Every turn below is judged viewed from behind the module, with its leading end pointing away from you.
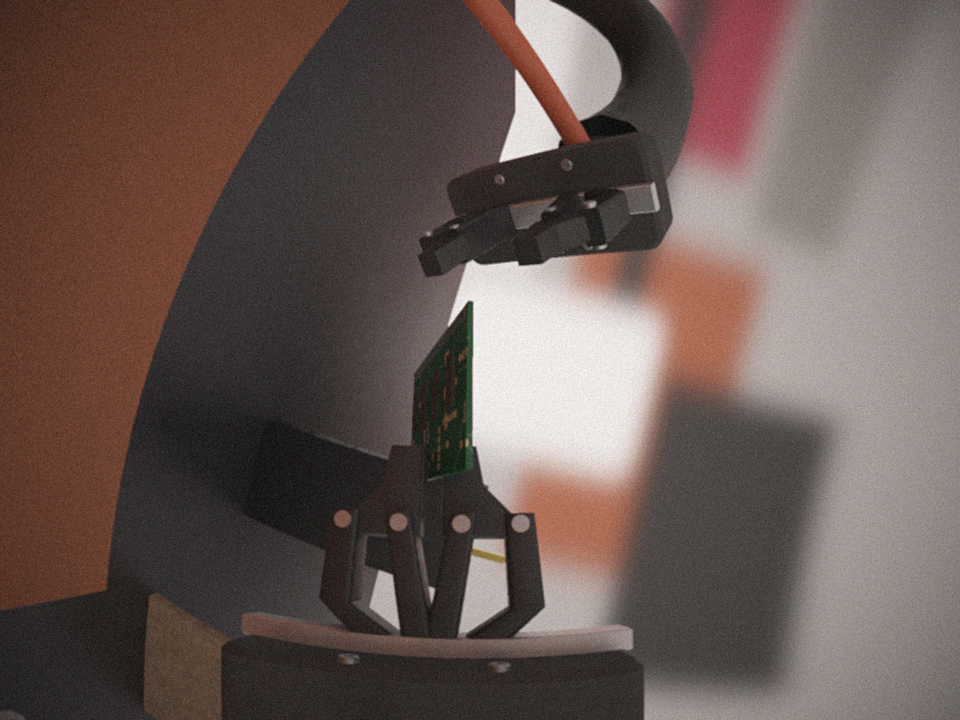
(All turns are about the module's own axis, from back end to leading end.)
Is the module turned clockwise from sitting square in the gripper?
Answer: yes
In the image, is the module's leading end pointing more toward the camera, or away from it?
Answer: away
